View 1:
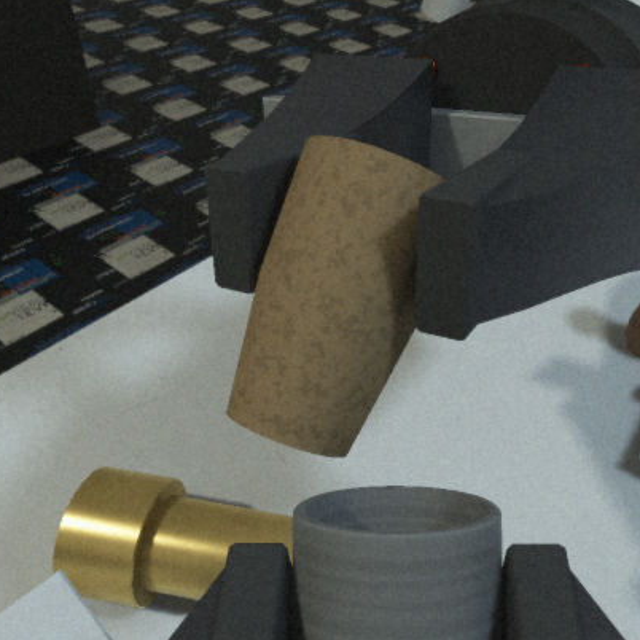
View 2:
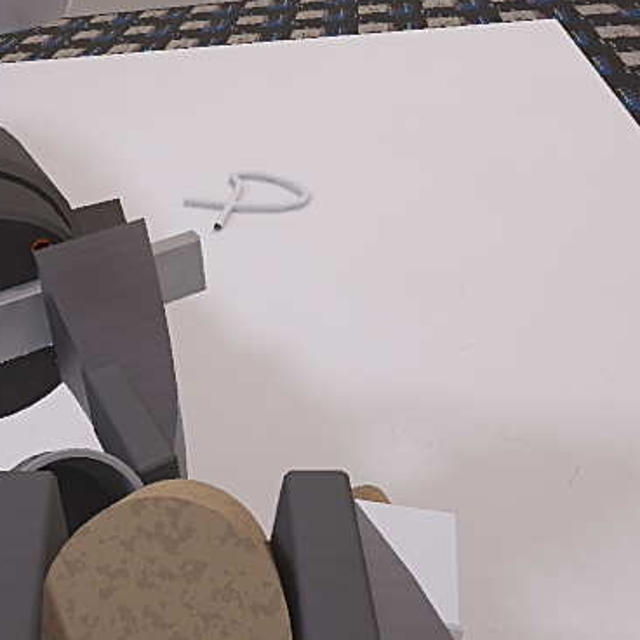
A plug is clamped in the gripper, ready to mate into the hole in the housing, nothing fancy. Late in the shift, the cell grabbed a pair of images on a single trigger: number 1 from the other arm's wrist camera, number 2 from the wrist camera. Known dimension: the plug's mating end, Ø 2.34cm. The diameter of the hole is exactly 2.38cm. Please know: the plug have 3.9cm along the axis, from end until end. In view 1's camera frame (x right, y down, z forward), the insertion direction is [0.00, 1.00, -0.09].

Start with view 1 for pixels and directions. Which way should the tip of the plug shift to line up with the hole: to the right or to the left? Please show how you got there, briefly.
Tip at (287,432), hole at (396,506)
Gap along the axis ≈ 8.4 mm
Pushed straight in, it lands at (286,494)
Its miss has a component of 110.5 px to the left
Scale that way ≈ 7.51 px/mm
Offset = 110.5 / 7.51 = 14.7 mm
So: Right
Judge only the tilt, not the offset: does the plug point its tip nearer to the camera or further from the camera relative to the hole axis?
Further
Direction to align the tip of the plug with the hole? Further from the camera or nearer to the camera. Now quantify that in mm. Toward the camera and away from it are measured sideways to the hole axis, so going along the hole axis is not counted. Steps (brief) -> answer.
Tip at (287,432), hole at (396,506)
Gap along the axis ≈ 8.4 mm
Pushed straight in, it lands at (286,494)
Its miss has a component of 14.1 px further from the camera
Scale that way ≈ 1.69 px/mm
Offset = 14.1 / 1.69 = 8.3 mm
So: 8.3 mm nearer
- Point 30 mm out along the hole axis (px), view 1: (397,273)
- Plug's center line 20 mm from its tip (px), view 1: (338,299)
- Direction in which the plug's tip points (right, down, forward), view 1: [-0.35, 0.93, -0.09]
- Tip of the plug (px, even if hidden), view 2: (195,548)
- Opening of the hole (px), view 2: (74,540)
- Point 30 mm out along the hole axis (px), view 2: (99,555)
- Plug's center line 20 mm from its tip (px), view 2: (181,584)
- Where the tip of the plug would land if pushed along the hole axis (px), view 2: (182,544)
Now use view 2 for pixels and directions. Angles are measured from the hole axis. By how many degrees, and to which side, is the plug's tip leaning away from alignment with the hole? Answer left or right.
19 degrees, right
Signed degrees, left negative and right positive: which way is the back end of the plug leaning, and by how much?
-19°
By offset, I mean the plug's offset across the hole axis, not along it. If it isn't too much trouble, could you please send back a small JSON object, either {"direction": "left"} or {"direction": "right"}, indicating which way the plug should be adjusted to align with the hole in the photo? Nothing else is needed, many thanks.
{"direction": "left"}
